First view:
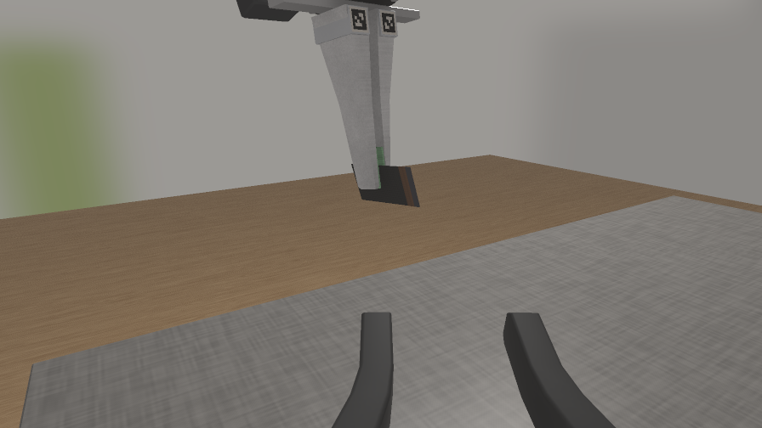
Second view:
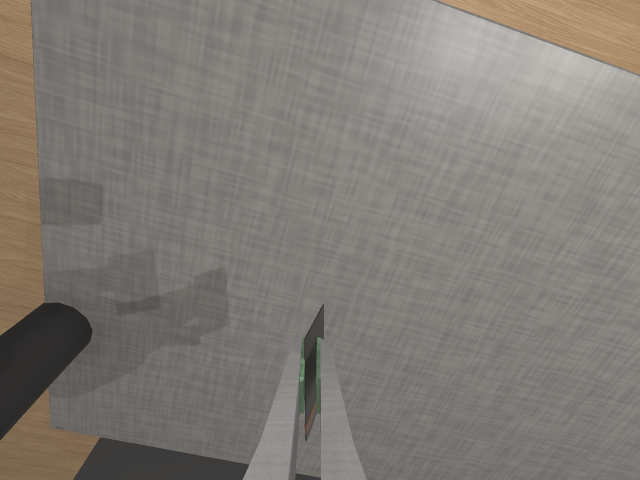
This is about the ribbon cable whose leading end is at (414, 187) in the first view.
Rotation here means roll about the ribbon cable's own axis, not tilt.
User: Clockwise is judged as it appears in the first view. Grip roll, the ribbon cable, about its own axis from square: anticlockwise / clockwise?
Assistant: anticlockwise
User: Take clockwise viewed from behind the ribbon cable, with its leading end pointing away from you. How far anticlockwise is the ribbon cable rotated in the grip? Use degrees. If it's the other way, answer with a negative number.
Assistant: -15.8
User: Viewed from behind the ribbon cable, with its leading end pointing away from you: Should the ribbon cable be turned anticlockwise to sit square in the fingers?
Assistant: yes
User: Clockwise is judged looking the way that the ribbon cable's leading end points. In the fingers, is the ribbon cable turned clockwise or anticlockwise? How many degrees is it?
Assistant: clockwise, 15.8°
